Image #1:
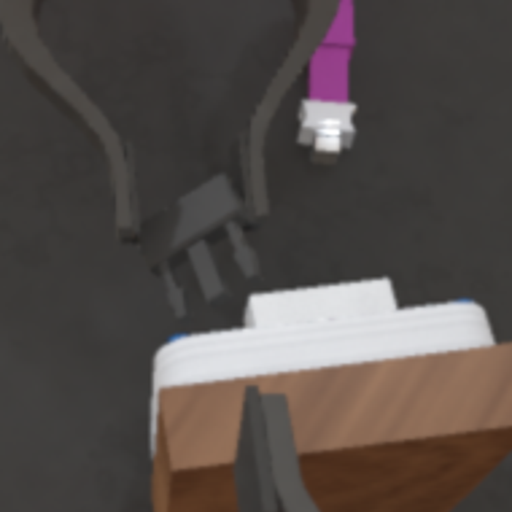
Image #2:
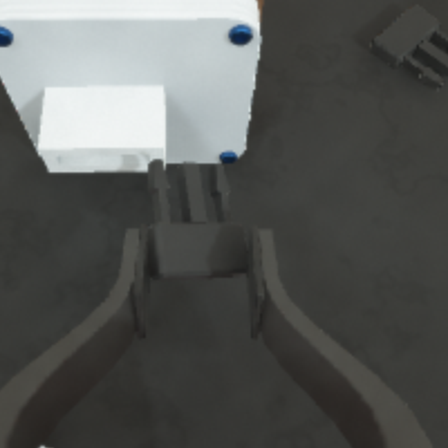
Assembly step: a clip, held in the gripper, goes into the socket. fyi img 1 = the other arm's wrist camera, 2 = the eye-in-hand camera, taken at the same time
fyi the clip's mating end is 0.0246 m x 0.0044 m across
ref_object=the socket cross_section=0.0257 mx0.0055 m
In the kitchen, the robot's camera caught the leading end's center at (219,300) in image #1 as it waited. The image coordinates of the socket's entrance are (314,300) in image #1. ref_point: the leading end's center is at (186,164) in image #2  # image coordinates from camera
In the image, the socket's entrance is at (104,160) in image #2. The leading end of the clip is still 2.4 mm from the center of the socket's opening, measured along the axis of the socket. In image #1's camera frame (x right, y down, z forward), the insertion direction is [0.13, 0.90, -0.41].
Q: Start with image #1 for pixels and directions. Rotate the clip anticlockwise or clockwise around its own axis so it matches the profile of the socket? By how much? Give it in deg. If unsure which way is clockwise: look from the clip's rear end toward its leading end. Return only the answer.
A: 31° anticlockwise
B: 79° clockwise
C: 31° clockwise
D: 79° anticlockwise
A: A

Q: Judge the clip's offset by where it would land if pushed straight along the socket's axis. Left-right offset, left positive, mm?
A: 22 mm

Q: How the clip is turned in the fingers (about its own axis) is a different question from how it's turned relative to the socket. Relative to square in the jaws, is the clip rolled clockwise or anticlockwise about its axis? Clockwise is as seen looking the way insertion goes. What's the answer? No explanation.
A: clockwise

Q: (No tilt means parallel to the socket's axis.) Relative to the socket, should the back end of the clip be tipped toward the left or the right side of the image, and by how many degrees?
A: Toward the right side, 9 degrees

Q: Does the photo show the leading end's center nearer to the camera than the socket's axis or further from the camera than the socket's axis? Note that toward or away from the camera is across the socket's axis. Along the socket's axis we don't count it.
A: nearer

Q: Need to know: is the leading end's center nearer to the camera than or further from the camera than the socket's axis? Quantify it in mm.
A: nearer, 6 mm

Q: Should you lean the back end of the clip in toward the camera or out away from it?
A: toward

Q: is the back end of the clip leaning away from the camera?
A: yes
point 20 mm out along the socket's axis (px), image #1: (298,229)
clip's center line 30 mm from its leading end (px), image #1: (184,209)
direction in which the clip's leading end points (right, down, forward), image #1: [0.25, 0.80, -0.55]
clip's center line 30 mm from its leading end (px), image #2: (202,271)
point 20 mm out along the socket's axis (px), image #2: (100,226)
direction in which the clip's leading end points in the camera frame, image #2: [-0.15, -0.95, 0.27]
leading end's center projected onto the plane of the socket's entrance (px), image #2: (186,156)
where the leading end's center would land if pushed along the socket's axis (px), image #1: (221,309)

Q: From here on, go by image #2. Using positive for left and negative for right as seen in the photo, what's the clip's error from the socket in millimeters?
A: -23 mm

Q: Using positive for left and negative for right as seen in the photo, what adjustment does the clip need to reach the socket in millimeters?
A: +23 mm
